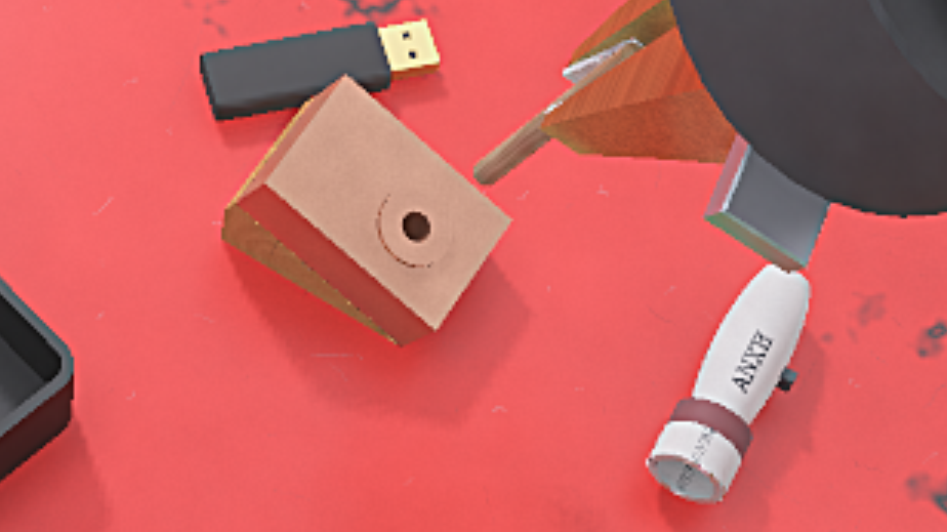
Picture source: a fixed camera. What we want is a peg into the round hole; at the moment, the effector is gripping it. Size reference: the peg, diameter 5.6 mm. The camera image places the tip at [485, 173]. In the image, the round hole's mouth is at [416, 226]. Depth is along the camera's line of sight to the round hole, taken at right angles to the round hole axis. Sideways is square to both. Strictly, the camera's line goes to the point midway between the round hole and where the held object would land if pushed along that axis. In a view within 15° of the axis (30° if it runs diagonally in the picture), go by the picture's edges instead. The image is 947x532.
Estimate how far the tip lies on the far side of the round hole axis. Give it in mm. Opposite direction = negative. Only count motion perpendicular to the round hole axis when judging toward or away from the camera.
3.2

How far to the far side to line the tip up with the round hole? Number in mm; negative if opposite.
-3.2
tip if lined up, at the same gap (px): [479, 190]
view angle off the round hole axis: 31 degrees
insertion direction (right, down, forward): [-0.34, 0.25, 0.90]

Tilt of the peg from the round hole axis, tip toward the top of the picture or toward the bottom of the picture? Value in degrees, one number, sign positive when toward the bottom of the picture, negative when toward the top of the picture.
4

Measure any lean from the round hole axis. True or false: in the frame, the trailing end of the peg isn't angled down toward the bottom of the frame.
True
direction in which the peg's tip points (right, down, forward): [-0.31, 0.33, 0.89]
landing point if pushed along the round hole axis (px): [421, 210]
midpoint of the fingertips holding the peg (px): [573, 104]
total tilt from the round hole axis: 5 degrees
